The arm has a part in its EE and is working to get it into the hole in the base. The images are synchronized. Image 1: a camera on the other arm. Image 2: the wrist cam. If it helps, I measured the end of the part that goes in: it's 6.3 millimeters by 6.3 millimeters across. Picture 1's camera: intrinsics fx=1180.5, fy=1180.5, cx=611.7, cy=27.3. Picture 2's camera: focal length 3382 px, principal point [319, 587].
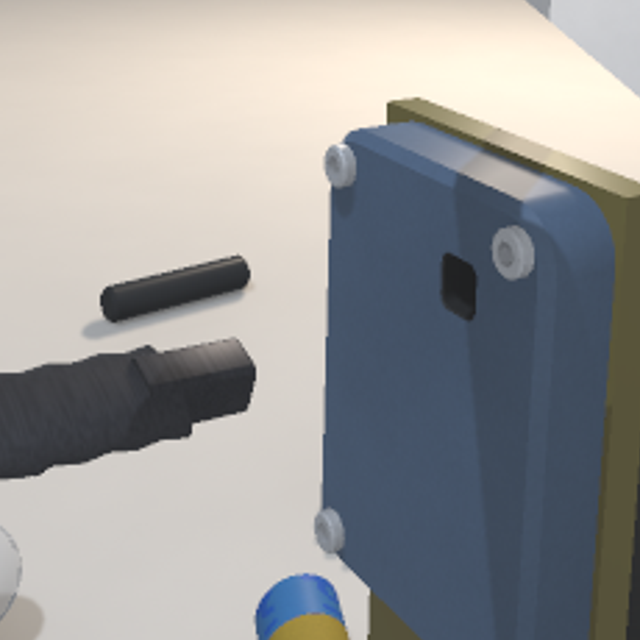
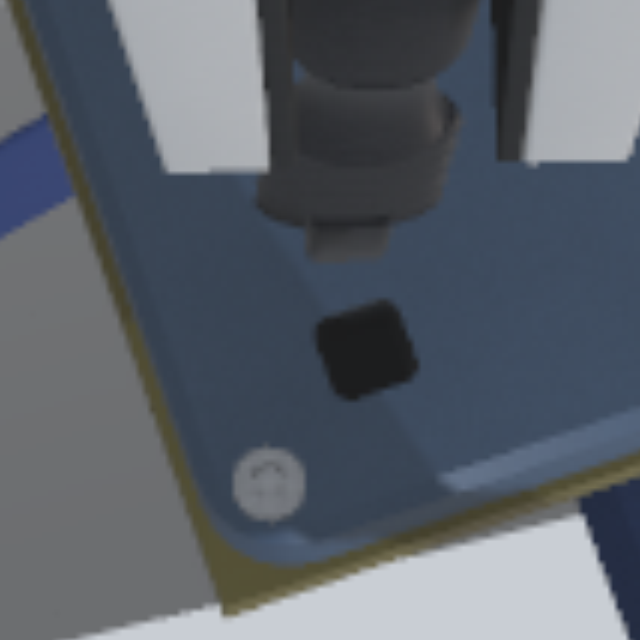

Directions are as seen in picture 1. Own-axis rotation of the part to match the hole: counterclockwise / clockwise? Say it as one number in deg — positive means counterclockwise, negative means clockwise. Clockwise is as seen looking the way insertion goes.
16

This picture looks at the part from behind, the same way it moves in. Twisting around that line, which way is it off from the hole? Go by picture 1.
Clockwise.

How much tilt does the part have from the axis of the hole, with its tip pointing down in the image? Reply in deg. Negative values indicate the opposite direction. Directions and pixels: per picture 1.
3

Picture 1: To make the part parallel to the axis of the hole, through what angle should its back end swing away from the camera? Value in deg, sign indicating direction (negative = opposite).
1

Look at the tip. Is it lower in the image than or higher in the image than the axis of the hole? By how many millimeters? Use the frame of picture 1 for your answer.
lower, 3.3 mm

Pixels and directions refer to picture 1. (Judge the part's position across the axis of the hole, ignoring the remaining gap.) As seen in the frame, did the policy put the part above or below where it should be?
Below
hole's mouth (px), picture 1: [458, 286]
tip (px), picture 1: [241, 374]
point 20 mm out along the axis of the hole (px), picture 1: [314, 323]
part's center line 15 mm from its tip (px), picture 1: [100, 404]
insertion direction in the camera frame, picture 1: [0.74, -0.06, 0.67]
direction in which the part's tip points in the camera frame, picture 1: [0.74, 0.00, 0.68]
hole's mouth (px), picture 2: [365, 349]
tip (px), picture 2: [344, 222]
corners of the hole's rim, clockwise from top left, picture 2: [312, 324], [391, 297], [419, 374], [340, 401]
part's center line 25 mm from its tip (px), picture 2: [358, 138]
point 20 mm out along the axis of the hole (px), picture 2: [371, 286]
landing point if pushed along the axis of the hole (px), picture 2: [339, 321]
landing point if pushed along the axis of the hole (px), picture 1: [463, 313]
